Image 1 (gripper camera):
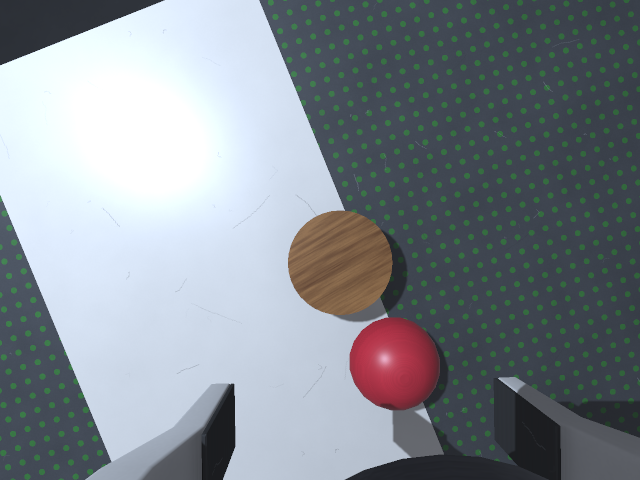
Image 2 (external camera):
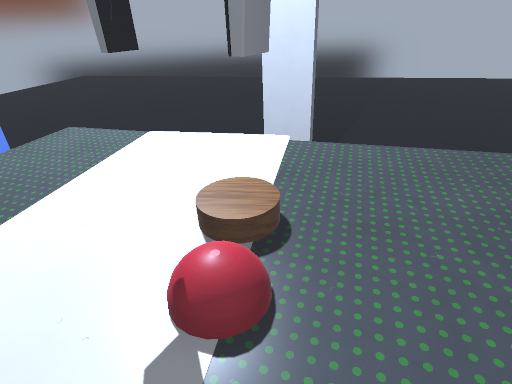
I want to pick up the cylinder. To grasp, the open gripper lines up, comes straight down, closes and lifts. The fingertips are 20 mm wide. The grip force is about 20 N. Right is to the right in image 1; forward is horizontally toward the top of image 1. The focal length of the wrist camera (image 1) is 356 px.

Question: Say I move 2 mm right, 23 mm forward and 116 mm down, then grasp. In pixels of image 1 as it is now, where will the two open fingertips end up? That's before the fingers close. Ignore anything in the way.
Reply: [278, 288] and [404, 285]

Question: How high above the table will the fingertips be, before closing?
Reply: 5 mm

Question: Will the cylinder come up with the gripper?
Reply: Yes.

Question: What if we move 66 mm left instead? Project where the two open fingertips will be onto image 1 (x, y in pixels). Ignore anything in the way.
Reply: [19, 416] and [282, 410]

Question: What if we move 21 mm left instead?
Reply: [167, 415] and [427, 409]
